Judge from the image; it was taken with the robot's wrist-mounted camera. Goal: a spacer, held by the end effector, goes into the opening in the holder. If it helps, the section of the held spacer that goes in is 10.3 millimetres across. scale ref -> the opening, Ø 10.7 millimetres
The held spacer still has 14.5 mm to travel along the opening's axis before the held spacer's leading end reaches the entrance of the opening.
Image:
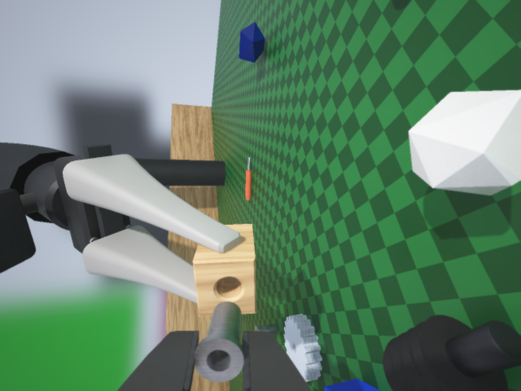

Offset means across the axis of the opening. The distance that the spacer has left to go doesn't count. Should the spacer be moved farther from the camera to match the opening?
Yes
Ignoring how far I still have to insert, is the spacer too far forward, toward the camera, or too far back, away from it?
It's too far forward.
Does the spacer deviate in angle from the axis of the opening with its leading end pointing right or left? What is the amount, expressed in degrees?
Right, 4 degrees
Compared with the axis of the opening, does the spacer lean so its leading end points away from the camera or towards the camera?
Away
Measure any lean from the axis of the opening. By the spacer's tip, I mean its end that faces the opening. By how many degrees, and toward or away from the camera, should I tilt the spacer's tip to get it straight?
8 degrees, toward the camera.
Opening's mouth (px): (229, 289)
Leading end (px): (227, 314)
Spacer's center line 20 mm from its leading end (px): (219, 359)
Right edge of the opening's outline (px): (241, 290)
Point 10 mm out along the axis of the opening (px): (227, 307)
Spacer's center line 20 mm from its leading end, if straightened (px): (223, 367)
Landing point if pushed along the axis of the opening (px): (229, 287)
